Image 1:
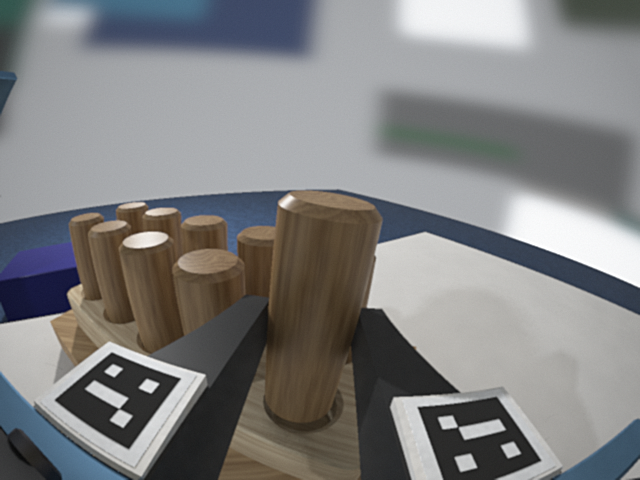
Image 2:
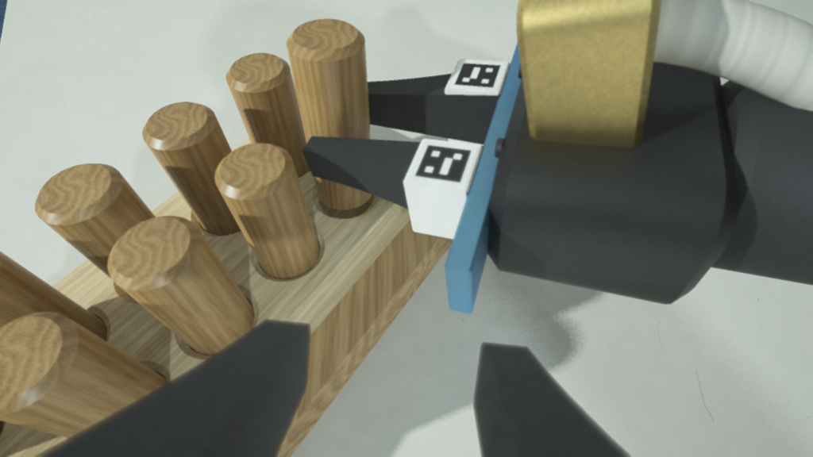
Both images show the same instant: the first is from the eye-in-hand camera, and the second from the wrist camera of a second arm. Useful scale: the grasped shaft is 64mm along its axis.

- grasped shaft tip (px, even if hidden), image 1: [298, 398]
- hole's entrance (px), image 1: [303, 400]
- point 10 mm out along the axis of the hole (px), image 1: [305, 382]
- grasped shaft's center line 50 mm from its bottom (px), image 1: [322, 259]
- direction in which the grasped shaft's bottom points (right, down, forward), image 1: [-0.15, 0.94, 0.32]
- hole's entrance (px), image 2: [345, 192]
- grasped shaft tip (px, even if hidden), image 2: [345, 192]
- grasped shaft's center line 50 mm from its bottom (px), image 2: [330, 78]
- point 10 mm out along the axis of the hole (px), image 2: [342, 175]
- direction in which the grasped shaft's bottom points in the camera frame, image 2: [-0.02, 0.62, 0.78]
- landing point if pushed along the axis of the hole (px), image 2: [346, 196]
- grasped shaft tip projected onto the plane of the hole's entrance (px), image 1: [298, 402]

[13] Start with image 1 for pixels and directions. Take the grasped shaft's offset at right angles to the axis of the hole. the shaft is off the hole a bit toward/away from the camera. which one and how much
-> toward, 1 mm

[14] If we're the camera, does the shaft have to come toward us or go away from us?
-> away from us

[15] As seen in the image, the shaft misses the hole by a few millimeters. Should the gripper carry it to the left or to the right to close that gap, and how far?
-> To the right, 2 mm

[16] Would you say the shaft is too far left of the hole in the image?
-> Yes

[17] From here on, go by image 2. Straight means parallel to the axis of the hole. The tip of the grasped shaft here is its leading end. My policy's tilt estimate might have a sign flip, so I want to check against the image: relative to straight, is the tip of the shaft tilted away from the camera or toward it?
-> The tip is tilted toward the camera.

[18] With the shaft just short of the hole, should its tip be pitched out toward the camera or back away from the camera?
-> Back away from the camera
